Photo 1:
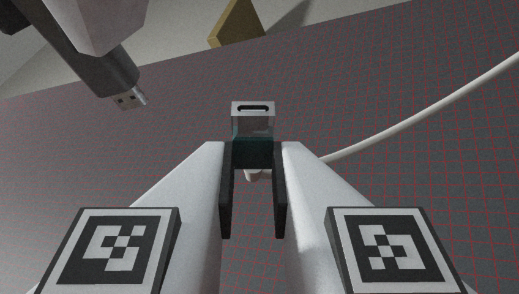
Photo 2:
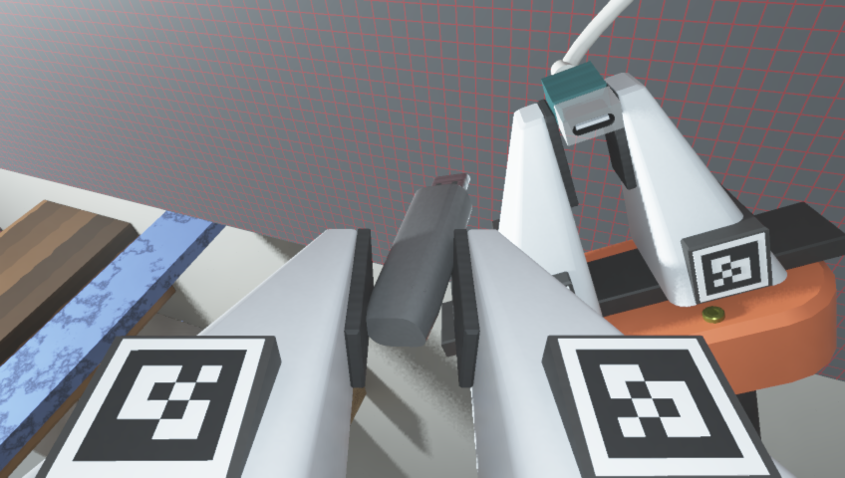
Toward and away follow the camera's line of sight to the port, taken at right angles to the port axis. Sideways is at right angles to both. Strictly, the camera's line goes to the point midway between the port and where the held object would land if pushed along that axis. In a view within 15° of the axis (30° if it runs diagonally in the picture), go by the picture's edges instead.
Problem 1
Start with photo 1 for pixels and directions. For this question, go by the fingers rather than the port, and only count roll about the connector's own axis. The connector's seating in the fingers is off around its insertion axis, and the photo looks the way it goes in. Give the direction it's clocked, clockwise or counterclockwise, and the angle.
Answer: counterclockwise, 23°
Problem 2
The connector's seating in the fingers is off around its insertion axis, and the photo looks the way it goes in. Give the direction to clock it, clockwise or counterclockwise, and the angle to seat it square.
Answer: clockwise, 23°
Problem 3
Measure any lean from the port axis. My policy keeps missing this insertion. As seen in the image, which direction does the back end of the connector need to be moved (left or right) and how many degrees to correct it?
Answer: Right, 18 degrees
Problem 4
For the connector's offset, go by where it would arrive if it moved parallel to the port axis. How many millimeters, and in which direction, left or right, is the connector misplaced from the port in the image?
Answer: 30.0 mm, left
